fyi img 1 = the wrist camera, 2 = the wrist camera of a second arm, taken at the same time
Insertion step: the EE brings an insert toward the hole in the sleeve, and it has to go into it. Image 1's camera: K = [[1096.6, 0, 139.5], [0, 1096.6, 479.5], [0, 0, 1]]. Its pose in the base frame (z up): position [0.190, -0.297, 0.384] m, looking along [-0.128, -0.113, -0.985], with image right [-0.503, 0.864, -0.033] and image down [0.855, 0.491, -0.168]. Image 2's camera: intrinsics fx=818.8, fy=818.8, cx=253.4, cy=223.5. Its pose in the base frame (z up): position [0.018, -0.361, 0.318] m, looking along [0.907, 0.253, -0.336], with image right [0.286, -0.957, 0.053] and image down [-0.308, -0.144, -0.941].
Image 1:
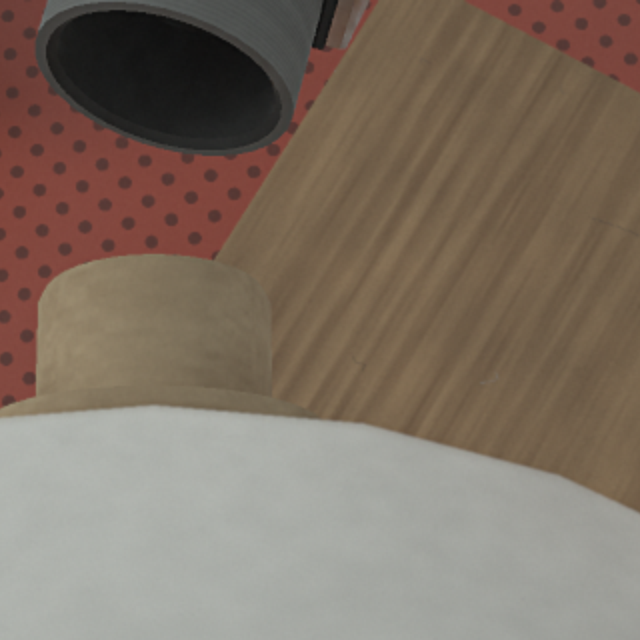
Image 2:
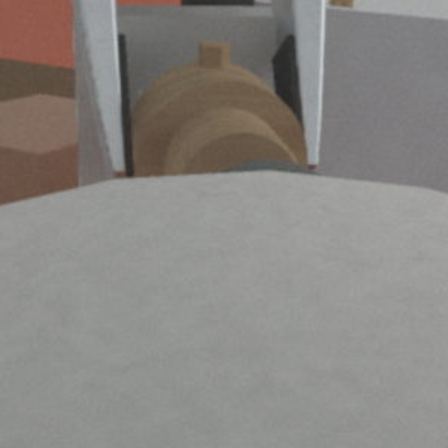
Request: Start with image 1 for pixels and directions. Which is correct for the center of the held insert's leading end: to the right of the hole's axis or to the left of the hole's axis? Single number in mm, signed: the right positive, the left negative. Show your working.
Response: Tip at (154, 299), hole at (162, 87)
Gap along the axis ≈ 24.6 mm
Pushed straight in, it lands at (211, 92)
Its miss has a component of 48.7 px to the right
Scale that way ≈ 9.05 px/mm
Offset = 48.7 / 9.05 = 5.4 mm
So: +5.4

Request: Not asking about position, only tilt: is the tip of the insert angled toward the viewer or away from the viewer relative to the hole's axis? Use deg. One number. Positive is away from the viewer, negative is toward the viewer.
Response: +4

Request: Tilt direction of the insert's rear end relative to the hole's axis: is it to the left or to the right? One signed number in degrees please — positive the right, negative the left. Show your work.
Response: Tip at (154, 299)
10 mm back along its center line: (153, 389)
If it were straight, that would be at (129, 387)
The difference has a component of 23.6 px to the right
At about 9.55 px/mm, that's 23.6 / 9.55 = 2.5 mm
Its rear end leans asin(2.5 / 10) = 14° that way, so its tip points to the left
So: +14

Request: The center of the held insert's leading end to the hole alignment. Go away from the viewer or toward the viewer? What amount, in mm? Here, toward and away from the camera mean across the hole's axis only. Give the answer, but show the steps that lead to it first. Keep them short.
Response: Image 1: tip at (154, 299), hole at (162, 87)
Image 2: tip at (239, 193), hole at (268, 249)
Let g be the gap along the axis, d the offset away from image 1's camera, and s the offset to the right in image 1
s ≈ 5.4 mm
In image 1 it looks 20.6 mm out along the axis: 0.88 g + 0.48 d - 0.01 s = 20.6
In image 2 it looks 10.4 mm out along the axis: 0.37 g - 0.92 d - 0.09 s = 10.4
Solving: g = 24.5 mm, d = -2.0 mm
So: away, 2.0 mm
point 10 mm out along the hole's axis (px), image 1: (139, 168)
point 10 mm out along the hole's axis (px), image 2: (268, 228)
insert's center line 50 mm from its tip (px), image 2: (196, 120)
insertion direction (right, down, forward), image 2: [-0.03, 0.34, -0.94]
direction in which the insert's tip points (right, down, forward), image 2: [0.23, 0.38, -0.90]
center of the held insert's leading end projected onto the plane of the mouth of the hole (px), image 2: (233, 240)

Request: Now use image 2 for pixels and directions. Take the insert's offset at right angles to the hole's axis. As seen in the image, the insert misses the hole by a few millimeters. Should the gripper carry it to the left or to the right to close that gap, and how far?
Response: To the right, 5.6 mm

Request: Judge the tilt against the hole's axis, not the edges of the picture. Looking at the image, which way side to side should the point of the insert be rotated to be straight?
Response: Left

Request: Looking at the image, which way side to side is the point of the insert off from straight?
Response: Right
